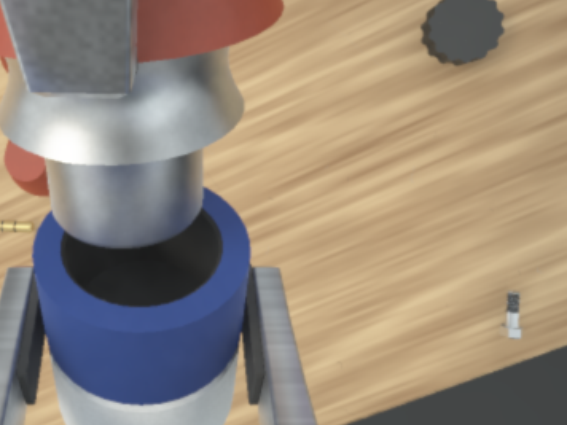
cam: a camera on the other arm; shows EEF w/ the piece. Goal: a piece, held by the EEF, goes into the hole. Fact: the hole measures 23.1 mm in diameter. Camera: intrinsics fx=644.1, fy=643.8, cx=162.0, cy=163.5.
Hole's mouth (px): (141, 242)
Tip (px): (127, 204)
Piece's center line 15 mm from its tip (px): (122, 112)
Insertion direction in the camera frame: [0.00, 0.78, 0.63]
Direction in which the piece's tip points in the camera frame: [0.02, 0.86, 0.51]
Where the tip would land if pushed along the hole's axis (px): (128, 229)
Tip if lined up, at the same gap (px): (141, 216)
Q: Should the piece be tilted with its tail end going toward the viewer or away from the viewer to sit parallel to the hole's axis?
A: Toward
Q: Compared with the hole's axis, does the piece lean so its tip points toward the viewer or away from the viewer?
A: Toward
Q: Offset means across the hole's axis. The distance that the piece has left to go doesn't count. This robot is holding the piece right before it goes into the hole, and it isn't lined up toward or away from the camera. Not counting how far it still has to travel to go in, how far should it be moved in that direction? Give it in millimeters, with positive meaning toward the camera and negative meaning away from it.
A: +3 mm
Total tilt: 8.3°
